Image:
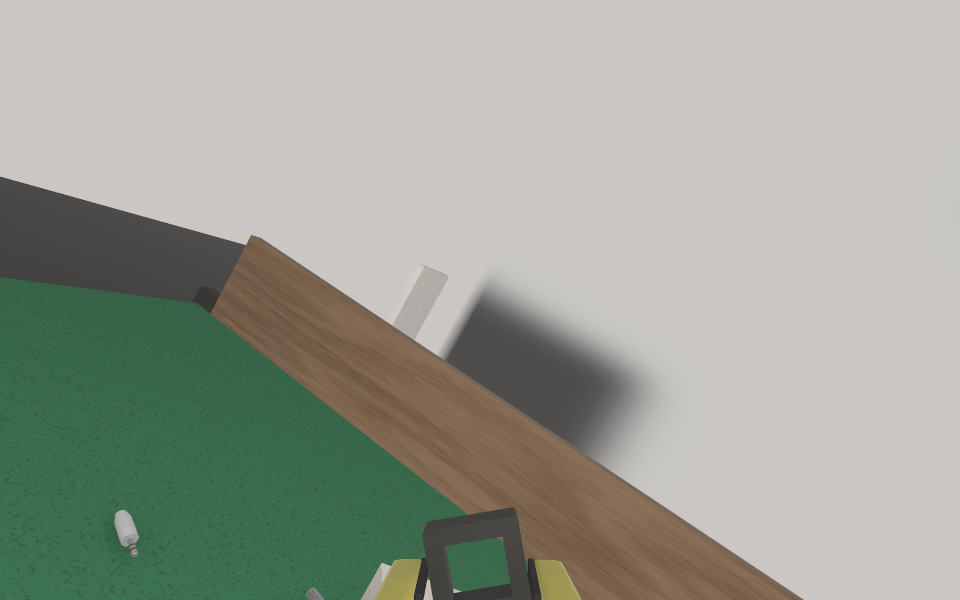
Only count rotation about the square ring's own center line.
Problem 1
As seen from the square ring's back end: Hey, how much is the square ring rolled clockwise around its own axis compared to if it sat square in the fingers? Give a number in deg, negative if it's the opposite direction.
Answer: -10

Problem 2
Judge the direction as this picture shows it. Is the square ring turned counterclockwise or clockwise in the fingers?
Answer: Counterclockwise
